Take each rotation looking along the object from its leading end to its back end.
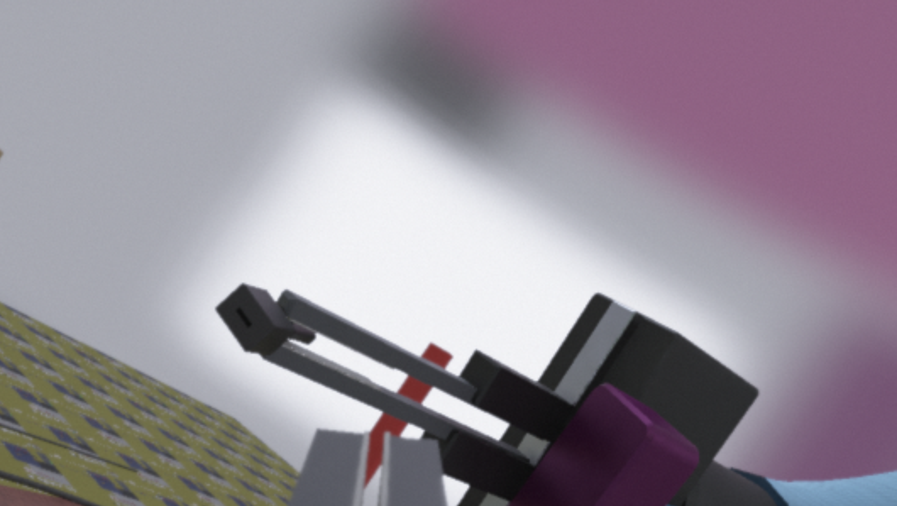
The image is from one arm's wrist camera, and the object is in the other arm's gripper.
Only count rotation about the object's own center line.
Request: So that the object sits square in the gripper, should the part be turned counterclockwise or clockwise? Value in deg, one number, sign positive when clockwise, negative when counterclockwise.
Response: -19.5
